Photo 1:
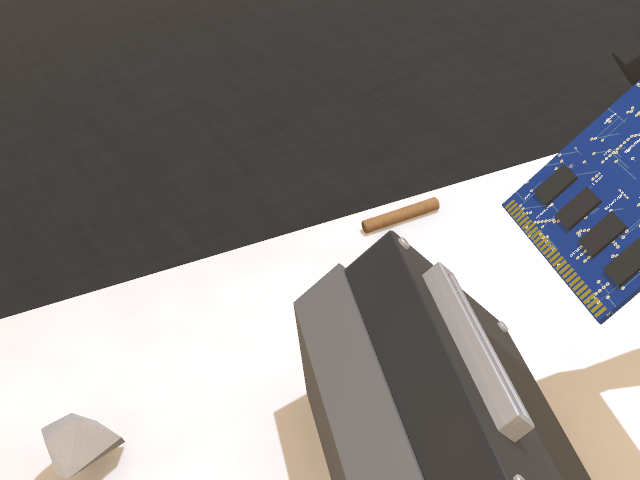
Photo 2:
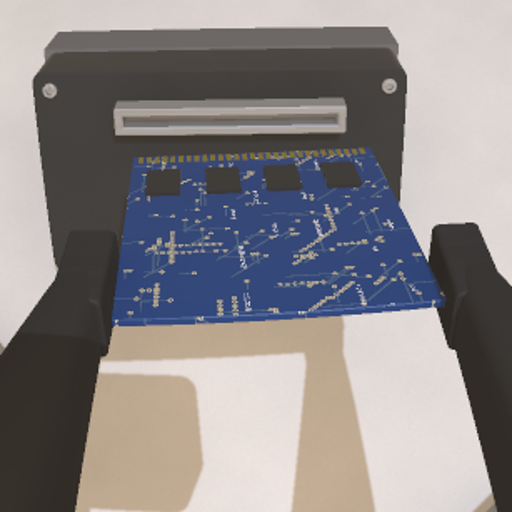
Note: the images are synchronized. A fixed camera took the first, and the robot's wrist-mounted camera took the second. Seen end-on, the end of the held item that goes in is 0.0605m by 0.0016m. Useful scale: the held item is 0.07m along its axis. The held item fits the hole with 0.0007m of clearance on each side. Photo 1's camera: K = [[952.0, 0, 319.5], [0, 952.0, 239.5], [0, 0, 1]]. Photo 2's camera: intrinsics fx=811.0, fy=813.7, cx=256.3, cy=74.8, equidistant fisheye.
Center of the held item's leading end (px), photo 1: (546, 259)
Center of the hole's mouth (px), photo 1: (483, 336)
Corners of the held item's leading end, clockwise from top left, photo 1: (502, 206), (505, 209), (598, 322), (595, 319)
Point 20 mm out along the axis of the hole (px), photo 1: (537, 293)
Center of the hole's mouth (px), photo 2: (229, 121)
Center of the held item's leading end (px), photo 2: (252, 155)
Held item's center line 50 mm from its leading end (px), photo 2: (271, 259)
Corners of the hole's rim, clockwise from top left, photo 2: (122, 117), (337, 115), (337, 124), (123, 127)
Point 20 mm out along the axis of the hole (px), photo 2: (228, 150)
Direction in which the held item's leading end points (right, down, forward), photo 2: [-0.08, -0.32, 0.94]
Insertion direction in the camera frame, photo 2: [-0.01, -0.32, 0.95]
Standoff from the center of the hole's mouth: 27.6 mm
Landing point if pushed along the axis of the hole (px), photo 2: (252, 115)
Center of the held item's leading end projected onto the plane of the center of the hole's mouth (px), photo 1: (471, 319)
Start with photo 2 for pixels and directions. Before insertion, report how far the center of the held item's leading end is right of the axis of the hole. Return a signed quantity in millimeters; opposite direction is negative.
6.3
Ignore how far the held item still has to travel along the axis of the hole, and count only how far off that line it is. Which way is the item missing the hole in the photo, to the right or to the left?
It's missing it to the right.
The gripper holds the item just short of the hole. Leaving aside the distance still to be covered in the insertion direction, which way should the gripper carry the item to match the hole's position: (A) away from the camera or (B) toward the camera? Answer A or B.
A
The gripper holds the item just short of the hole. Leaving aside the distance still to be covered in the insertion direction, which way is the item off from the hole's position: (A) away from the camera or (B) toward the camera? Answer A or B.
B
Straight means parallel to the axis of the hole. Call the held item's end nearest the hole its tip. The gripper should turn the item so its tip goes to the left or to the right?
So the tip goes to the right.
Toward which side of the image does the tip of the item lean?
Left
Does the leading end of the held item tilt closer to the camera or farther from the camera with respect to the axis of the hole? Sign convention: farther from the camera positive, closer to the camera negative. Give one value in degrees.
0
